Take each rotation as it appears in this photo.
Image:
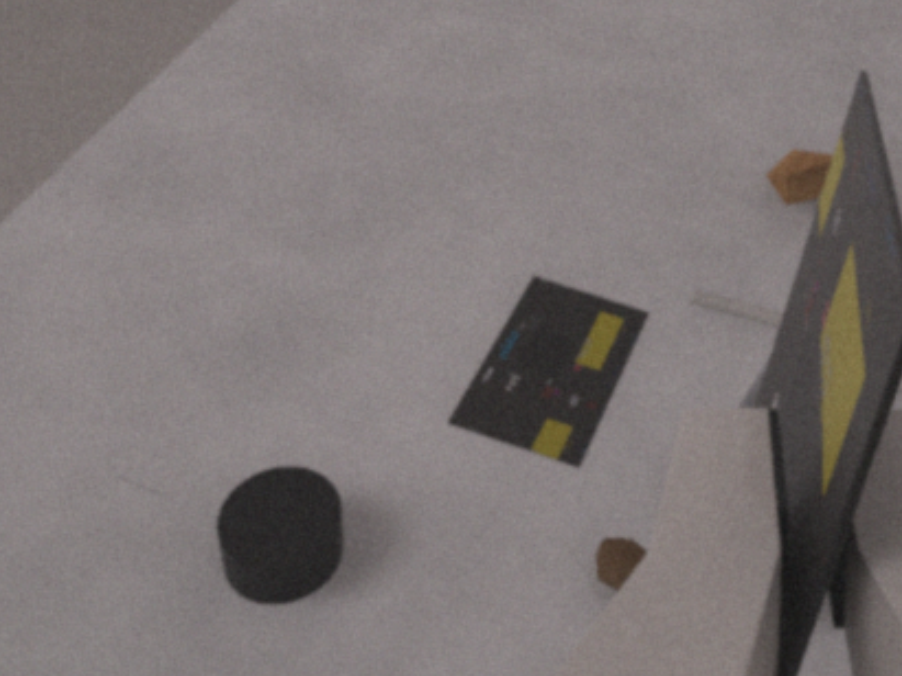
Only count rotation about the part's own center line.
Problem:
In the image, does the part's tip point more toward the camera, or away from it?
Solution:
Away
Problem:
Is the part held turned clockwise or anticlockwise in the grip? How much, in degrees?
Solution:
Clockwise, 15°
